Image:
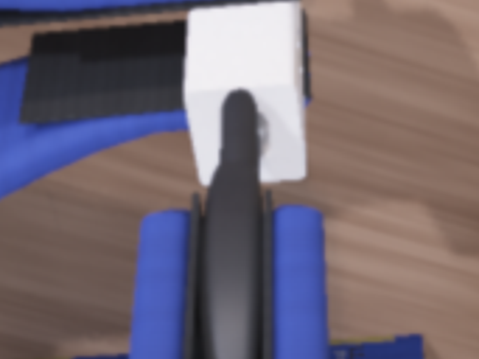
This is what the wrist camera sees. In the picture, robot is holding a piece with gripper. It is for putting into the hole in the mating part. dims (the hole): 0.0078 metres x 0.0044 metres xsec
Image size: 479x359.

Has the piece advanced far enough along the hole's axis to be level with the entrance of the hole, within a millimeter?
yes
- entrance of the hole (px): (246, 136)
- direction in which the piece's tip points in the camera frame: [-0.05, -0.64, 0.77]
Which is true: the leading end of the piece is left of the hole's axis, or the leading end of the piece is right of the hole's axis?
left
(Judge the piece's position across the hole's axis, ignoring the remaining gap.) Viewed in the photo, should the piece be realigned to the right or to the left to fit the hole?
Right
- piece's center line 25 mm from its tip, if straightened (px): (235, 329)
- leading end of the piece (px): (240, 105)
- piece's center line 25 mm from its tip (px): (237, 330)
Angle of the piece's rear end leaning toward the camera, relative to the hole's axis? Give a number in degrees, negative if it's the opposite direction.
-0.3
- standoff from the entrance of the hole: 0.2 mm
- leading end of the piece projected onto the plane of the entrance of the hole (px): (240, 104)
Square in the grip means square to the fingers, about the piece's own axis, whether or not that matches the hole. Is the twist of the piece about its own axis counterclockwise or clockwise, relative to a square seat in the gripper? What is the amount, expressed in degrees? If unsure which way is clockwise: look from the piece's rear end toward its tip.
0.0°
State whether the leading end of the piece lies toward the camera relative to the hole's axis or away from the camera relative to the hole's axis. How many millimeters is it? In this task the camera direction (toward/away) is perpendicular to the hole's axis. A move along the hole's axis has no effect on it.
toward, 4.7 mm
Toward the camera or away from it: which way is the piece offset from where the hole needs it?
Toward
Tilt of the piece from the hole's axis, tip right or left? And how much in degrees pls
left, 0.3°
